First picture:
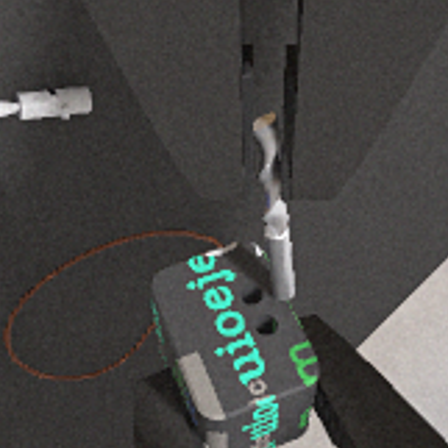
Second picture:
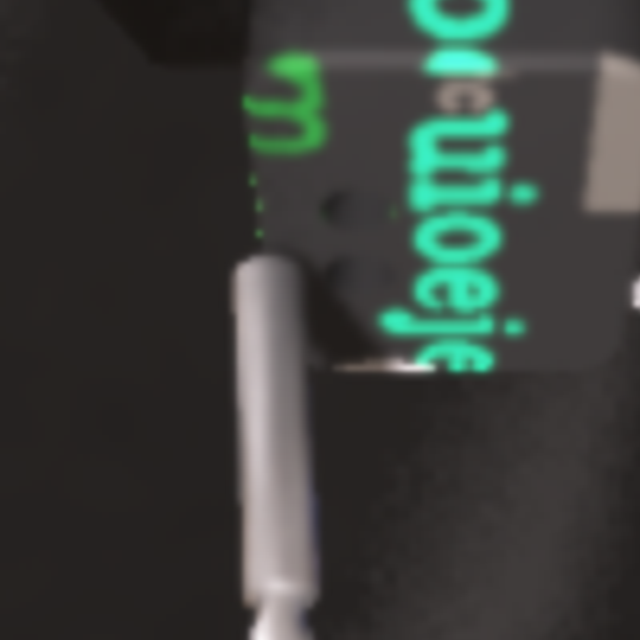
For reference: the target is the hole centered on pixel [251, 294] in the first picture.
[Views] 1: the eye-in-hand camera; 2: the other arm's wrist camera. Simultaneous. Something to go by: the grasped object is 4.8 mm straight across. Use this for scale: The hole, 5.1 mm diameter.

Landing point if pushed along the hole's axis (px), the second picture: (269, 252)
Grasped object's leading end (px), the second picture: (268, 268)
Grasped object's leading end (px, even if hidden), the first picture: (283, 292)
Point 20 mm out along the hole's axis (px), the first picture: (252, 244)
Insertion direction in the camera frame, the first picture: [-0.01, 0.51, 0.86]
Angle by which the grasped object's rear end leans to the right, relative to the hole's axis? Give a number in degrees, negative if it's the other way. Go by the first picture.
-6
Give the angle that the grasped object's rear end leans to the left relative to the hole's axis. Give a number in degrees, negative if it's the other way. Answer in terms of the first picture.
6
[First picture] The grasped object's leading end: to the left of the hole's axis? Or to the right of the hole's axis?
Right
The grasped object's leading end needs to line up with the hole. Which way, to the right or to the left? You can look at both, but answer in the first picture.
Left
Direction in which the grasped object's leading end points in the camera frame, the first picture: [0.09, 0.51, 0.85]
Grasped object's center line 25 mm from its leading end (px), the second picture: (283, 602)
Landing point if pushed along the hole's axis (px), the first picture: (283, 295)
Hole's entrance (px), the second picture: (359, 274)
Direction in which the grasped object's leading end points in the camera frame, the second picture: [-0.09, -0.84, 0.53]
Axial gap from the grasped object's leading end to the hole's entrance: 1.4 mm
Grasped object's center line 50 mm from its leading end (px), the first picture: (266, 143)
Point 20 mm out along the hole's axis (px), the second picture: (351, 526)
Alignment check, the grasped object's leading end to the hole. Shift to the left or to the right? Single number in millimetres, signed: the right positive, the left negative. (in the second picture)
6.5
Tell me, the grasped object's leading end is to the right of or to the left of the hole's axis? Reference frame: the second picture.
Left
